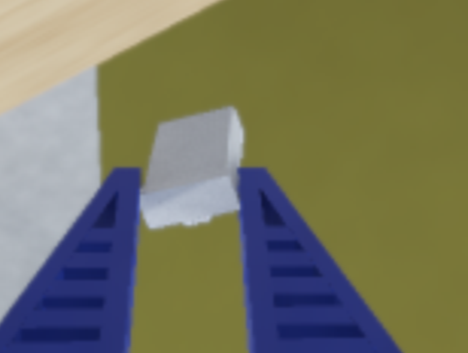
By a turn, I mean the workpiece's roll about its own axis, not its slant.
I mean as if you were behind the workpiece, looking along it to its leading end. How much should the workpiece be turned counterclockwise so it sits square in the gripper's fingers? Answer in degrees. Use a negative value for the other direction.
-19
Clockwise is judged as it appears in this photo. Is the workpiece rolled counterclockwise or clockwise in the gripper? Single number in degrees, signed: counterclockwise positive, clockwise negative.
19
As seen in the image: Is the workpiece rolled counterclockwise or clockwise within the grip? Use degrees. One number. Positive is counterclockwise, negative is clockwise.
19
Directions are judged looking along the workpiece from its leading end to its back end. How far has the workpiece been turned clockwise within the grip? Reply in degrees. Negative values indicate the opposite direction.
19
